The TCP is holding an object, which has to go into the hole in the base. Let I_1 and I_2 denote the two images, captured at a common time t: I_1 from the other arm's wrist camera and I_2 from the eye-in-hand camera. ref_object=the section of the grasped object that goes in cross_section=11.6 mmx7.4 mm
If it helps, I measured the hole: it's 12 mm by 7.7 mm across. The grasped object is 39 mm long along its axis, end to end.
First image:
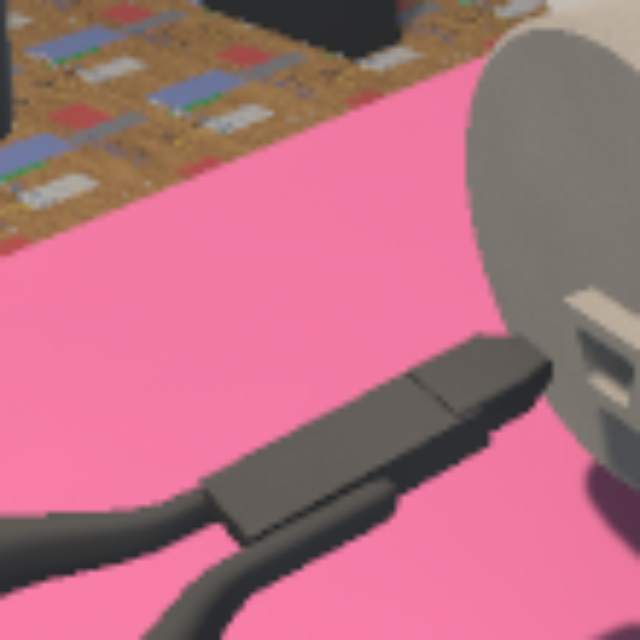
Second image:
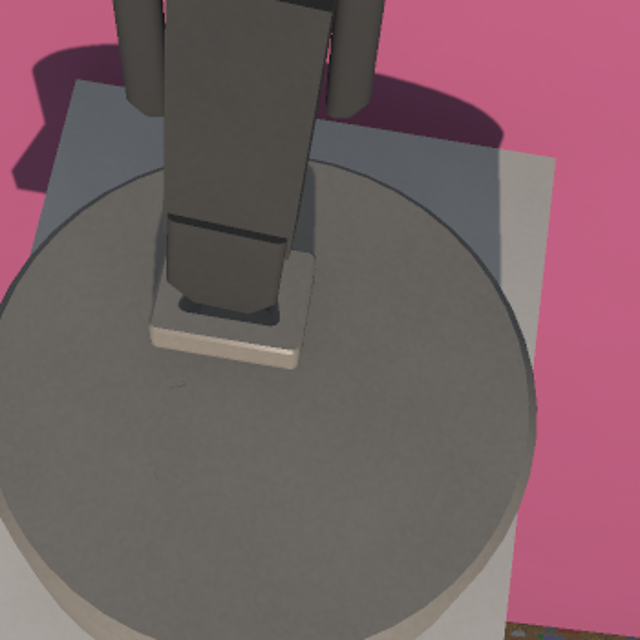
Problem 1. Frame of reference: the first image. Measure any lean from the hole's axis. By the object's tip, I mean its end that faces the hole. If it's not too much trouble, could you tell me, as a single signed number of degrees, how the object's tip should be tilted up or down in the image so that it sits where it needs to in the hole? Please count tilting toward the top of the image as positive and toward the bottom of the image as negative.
-5°
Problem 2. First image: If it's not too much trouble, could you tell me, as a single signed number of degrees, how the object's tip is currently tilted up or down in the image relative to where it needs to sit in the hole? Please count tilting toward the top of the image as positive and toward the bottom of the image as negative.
+5°
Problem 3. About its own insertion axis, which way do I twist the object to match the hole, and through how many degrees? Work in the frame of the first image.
Counterclockwise, through 2 degrees.
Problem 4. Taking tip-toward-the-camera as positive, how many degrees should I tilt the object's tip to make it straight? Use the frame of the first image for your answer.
-7 degrees
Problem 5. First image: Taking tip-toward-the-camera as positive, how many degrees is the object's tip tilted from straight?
7 degrees
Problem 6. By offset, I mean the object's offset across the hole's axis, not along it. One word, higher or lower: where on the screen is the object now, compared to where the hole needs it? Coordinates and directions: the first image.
higher
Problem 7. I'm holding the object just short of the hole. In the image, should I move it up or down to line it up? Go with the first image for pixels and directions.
down
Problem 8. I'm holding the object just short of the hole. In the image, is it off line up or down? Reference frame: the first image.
up
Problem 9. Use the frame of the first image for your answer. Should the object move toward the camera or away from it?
away
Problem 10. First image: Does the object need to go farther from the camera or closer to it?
Farther from the camera, by 3.5 mm.
